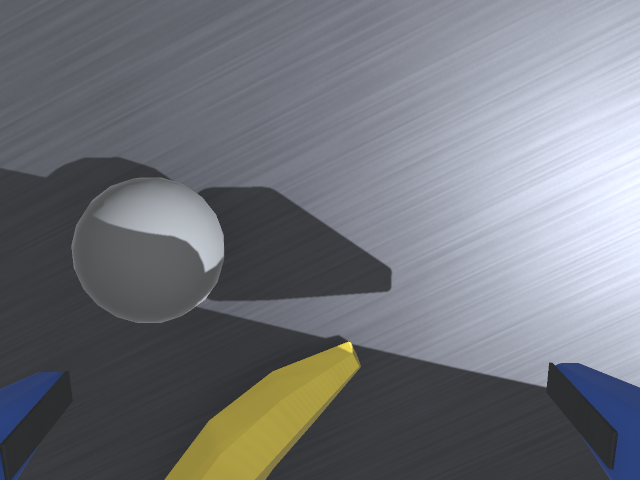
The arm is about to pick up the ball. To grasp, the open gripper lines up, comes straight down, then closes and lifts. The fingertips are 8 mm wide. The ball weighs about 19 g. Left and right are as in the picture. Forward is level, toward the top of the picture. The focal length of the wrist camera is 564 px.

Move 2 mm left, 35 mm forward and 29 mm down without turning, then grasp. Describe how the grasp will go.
A finger hits the ball on the way in.
